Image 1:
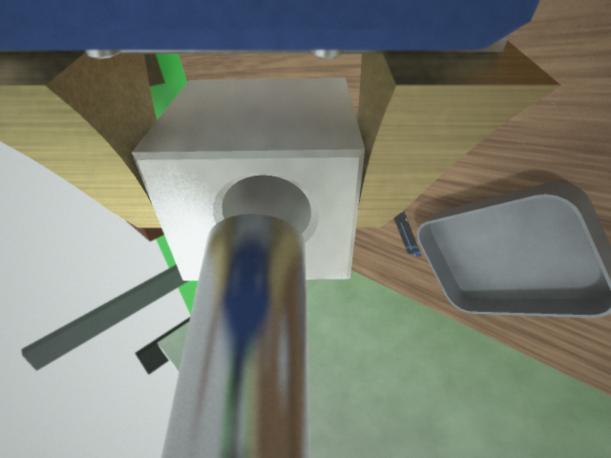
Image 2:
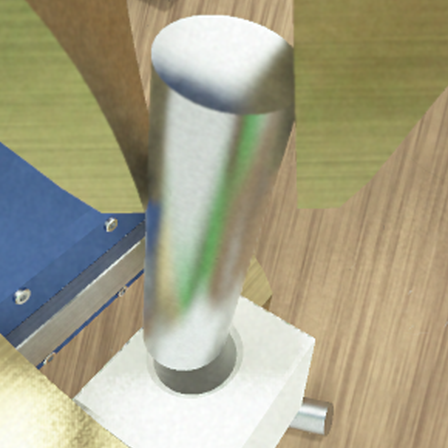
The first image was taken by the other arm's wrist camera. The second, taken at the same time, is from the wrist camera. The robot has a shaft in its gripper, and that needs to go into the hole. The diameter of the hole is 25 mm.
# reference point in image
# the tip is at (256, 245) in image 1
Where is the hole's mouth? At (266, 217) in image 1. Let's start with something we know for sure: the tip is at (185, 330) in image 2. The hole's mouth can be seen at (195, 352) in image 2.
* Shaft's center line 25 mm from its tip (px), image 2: (193, 286)
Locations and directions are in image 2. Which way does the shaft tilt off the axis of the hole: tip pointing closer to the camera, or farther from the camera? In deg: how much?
6 degrees farther
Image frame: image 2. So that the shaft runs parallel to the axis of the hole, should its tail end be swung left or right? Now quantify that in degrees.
7 degrees left
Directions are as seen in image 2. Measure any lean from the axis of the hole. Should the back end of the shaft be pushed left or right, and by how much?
Left, 7°
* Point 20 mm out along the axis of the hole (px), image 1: (258, 273)
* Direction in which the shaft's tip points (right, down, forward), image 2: [-0.25, 0.60, 0.76]
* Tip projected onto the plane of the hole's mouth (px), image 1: (262, 212)
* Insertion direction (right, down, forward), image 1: [0.00, -0.66, 0.75]
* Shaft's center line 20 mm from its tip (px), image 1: (249, 324)
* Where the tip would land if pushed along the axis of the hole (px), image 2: (188, 352)
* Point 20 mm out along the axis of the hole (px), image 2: (191, 317)
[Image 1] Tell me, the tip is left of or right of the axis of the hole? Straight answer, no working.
Left
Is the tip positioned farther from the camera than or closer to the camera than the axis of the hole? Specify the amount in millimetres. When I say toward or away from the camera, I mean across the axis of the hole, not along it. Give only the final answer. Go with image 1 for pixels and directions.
1.5 mm closer
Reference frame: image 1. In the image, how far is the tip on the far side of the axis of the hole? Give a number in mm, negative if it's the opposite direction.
-1.5
